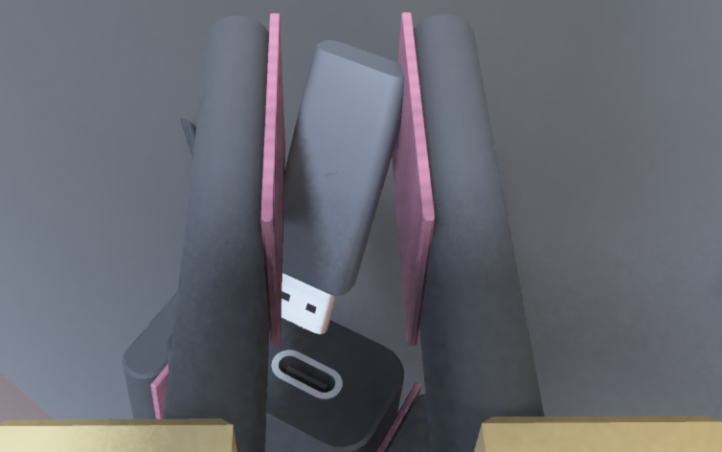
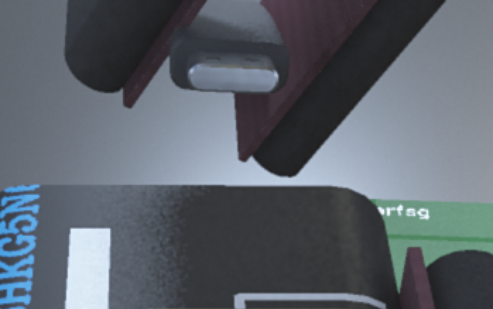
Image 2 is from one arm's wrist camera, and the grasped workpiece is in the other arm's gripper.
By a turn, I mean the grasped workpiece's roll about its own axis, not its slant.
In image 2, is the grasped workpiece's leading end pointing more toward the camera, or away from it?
toward

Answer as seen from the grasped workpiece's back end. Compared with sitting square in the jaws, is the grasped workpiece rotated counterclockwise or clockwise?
clockwise
